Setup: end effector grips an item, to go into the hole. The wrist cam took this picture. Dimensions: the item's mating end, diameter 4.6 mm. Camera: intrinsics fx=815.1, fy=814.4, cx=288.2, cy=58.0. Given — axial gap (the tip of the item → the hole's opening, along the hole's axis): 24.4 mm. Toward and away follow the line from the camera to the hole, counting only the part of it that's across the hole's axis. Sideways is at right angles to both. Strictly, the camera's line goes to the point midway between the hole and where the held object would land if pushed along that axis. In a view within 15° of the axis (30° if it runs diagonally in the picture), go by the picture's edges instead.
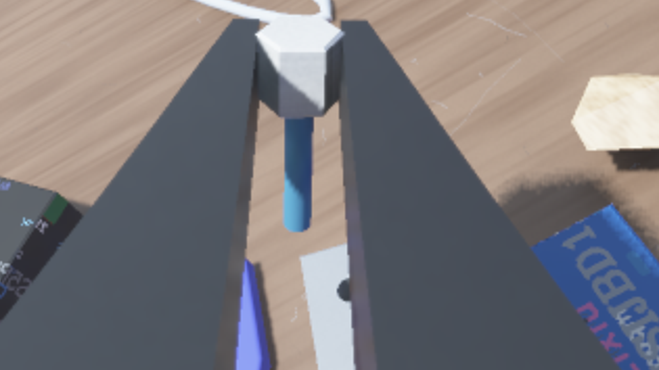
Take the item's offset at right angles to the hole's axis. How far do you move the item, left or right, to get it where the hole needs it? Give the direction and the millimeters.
2.6 mm right
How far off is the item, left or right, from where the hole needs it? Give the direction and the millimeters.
2.6 mm left
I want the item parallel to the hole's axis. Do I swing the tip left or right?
right
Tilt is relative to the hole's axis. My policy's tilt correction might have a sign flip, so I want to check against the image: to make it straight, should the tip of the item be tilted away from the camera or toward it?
The tip should be tilted away from the camera.
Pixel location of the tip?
[297, 223]
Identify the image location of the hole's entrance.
[349, 289]
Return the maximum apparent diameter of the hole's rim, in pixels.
27
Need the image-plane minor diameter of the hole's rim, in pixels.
23
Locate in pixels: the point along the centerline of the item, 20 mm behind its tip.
[298, 122]
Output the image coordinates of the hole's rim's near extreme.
[355, 300]
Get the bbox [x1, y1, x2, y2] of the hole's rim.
[337, 277, 362, 301]
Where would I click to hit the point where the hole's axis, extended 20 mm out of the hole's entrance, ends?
[320, 233]
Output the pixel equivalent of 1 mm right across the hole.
5.4
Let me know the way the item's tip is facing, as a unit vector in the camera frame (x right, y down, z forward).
[-0.01, 0.88, 0.48]
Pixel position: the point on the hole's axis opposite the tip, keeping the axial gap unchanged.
[313, 220]
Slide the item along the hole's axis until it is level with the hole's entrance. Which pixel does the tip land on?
[335, 292]
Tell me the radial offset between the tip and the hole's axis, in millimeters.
2.8
